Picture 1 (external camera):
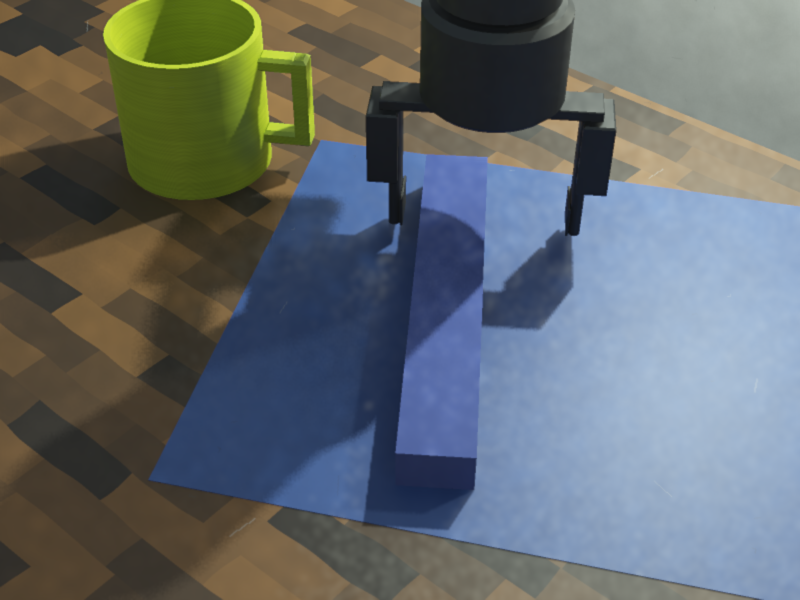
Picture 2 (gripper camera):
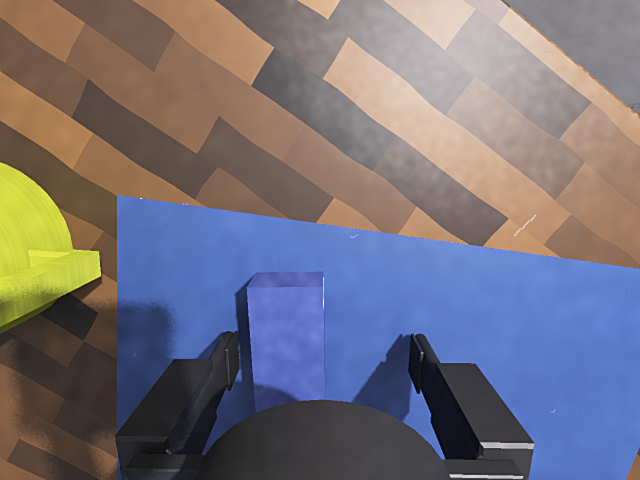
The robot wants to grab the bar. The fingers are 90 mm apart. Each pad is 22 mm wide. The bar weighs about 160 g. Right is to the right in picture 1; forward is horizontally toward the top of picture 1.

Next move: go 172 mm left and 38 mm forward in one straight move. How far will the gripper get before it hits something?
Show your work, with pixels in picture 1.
Path of the gripper's tip: [484, 218] to [186, 178]
Height above the table: 9 mm to 9 mm
After 45 mm, a finger hits the bar at [485, 206].
Answer: About 45 mm
